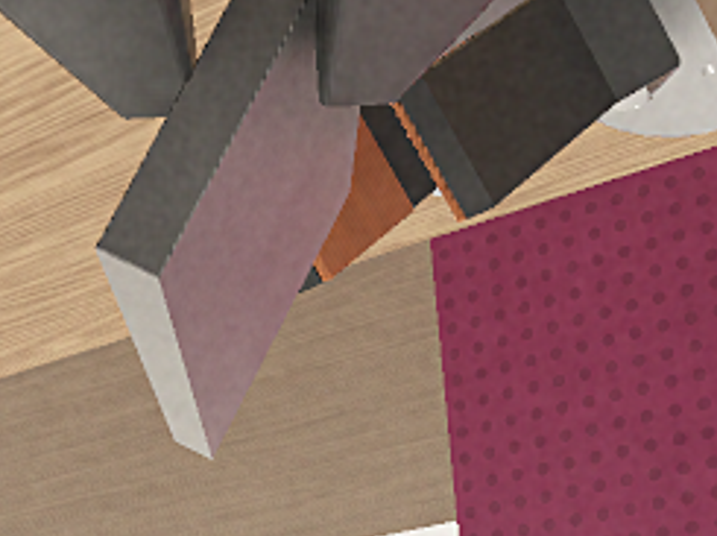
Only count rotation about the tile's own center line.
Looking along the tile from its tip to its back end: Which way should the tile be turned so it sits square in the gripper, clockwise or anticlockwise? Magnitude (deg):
30° clockwise
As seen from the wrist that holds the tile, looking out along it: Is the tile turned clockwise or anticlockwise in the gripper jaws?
Clockwise
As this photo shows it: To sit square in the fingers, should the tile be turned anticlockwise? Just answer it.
Yes
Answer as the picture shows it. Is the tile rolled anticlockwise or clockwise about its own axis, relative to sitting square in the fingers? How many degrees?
30° clockwise
